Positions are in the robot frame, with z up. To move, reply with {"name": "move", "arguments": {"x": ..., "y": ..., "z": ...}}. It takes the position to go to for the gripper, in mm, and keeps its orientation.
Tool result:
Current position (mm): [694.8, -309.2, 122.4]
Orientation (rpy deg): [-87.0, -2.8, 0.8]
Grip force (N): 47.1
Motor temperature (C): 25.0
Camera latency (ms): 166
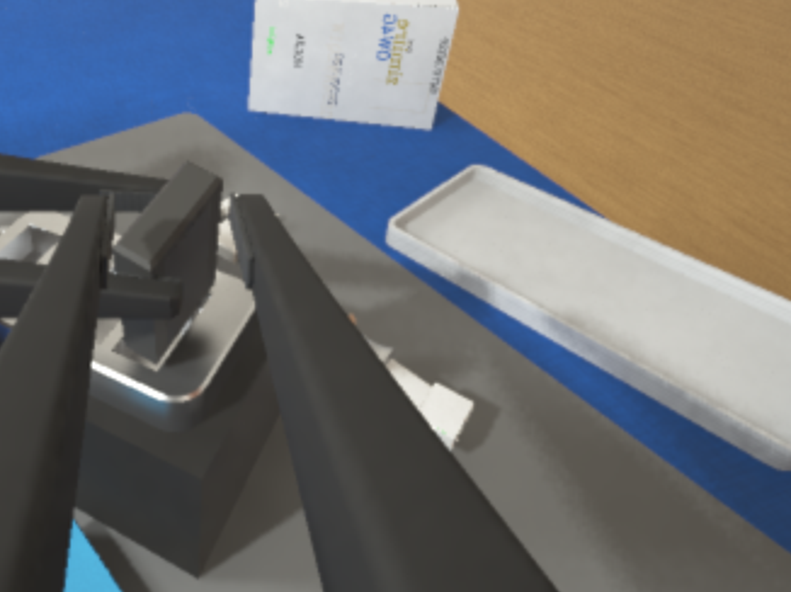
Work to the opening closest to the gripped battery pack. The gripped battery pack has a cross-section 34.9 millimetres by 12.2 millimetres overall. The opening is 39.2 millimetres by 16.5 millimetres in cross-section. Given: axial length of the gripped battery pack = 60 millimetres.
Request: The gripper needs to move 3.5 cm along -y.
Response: {"name": "move", "arguments": {"x": 694.8, "y": -344.2, "z": 122.4}}
